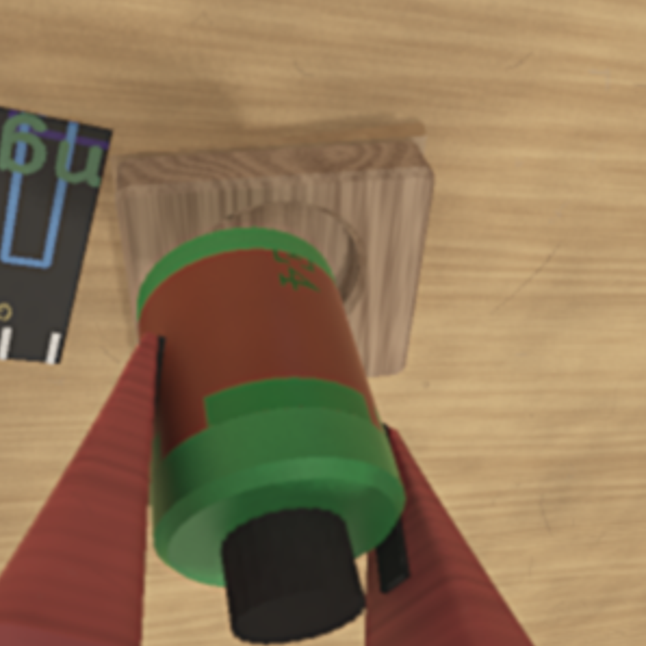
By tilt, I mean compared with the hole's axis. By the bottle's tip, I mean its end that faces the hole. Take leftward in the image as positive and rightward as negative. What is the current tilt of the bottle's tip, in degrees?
2°

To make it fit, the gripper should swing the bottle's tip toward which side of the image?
Right

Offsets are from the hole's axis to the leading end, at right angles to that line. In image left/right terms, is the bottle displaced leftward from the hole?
Yes

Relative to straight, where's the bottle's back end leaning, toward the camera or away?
It's leaning away from the camera.

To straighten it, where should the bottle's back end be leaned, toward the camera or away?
It should be leaned toward the camera.

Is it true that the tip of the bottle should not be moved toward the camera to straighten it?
Yes

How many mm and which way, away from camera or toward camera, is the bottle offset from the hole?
20.5 mm toward the camera.

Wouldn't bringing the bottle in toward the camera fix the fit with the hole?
No
